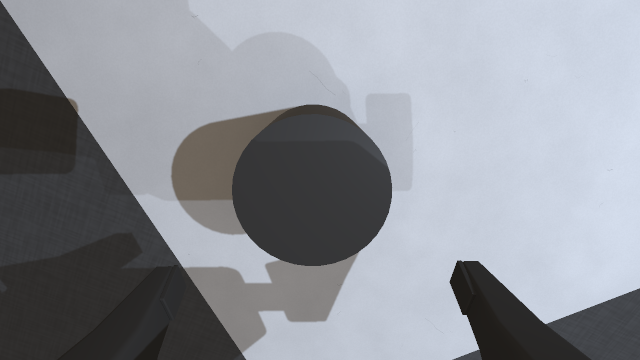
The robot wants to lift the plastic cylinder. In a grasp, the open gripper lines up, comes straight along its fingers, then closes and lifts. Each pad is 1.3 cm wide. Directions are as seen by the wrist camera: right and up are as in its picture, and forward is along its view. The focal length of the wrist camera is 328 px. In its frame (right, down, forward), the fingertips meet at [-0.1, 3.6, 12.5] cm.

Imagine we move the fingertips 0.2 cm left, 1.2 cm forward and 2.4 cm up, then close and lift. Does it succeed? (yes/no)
yes
